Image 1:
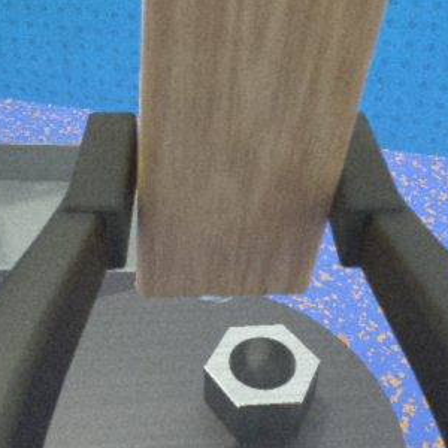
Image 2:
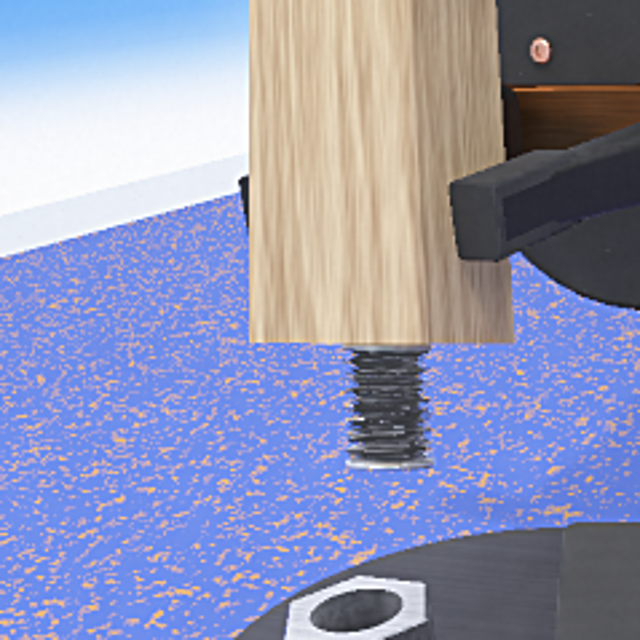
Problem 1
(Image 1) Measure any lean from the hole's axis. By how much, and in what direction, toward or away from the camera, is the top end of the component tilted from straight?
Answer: 18° toward the camera
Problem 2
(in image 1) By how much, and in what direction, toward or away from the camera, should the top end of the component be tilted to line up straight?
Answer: 18° away from the camera
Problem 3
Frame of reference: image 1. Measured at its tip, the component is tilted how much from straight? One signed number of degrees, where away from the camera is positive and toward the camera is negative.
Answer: +18°
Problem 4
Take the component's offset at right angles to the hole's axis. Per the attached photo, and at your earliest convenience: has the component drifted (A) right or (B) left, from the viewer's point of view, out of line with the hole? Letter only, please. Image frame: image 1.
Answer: B
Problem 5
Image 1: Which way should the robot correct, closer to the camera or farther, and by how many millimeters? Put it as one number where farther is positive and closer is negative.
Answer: +1.6 mm
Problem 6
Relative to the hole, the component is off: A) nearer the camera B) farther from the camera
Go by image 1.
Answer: A
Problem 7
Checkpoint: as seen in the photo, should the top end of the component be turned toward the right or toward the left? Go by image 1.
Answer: left
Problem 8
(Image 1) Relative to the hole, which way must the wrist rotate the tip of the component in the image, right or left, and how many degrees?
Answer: Right, 5 degrees
